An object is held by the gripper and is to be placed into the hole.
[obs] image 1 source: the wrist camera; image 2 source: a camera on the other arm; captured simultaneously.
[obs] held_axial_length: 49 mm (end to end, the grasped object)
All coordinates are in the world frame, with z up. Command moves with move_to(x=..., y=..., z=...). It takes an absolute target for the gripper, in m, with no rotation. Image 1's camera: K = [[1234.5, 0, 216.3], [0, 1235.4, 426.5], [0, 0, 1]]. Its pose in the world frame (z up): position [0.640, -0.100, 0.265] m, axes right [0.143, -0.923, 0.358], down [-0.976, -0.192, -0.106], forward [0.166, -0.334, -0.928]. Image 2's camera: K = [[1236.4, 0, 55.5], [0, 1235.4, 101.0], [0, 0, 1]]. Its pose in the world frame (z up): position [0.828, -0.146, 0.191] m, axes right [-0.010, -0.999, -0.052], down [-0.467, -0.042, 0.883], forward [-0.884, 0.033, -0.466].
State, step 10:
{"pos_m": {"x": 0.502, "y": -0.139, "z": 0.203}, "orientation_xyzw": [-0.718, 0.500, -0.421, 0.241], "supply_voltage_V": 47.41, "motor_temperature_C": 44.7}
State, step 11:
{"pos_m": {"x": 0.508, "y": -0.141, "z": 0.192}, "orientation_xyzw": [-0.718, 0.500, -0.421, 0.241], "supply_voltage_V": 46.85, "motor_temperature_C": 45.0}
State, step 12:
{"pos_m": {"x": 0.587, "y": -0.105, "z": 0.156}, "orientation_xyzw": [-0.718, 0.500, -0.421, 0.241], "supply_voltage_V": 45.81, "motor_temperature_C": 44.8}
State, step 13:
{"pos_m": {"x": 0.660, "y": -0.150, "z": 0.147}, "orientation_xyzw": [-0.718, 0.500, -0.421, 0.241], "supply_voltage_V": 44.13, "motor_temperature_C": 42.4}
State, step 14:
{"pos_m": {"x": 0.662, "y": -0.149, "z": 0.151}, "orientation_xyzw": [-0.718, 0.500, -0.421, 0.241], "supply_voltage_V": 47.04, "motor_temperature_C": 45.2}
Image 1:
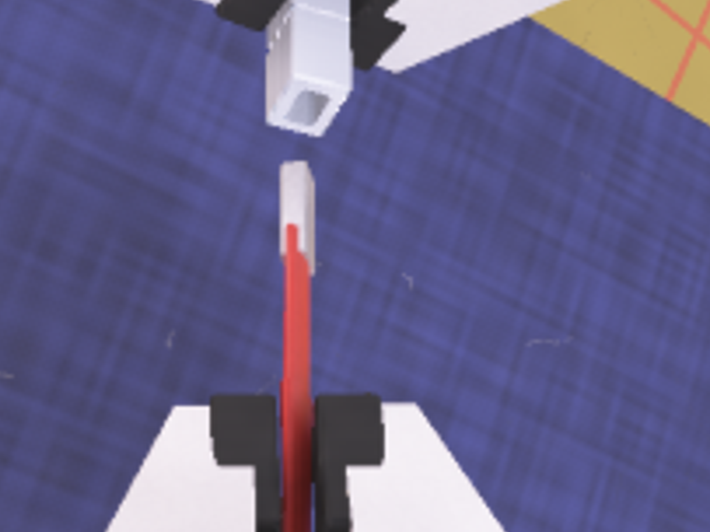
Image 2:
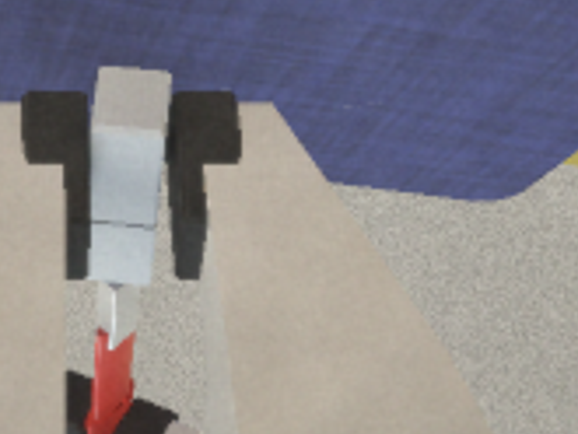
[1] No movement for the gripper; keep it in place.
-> move_to(x=0.662, y=-0.149, z=0.151)

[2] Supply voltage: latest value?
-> 47.04 V

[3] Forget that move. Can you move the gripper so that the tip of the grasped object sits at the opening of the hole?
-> move_to(x=0.670, y=-0.149, z=0.151)
